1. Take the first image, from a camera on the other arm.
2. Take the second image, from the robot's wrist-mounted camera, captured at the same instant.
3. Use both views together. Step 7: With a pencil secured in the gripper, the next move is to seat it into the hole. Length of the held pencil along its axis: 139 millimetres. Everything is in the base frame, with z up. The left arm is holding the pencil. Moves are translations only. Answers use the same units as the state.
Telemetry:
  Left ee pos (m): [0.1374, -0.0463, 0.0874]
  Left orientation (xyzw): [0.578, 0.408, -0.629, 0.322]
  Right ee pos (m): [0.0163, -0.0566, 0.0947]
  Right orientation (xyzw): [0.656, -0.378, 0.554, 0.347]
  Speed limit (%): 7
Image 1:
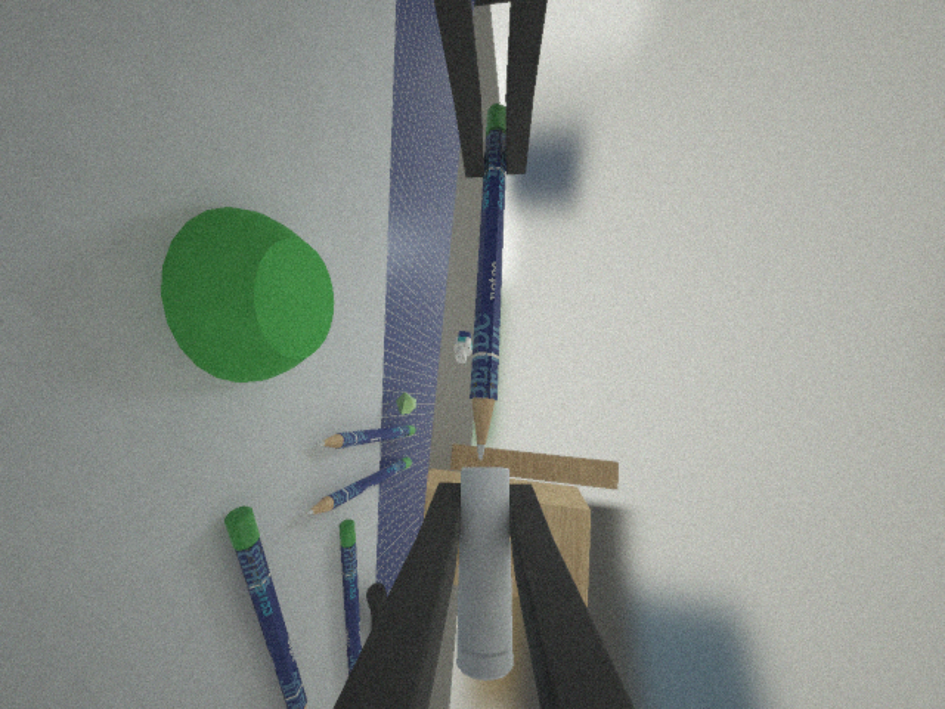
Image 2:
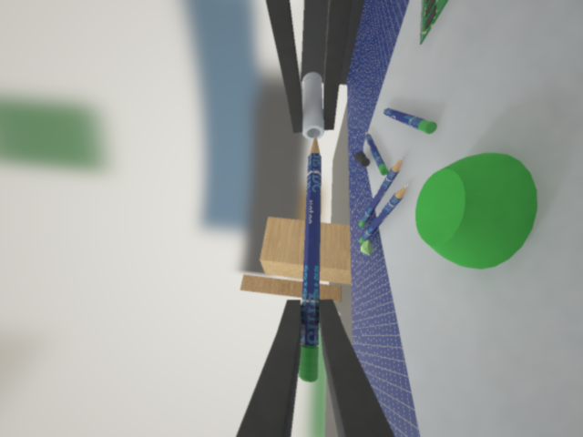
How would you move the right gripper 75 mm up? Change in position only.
[0.0000, 0.0000, 0.0750]
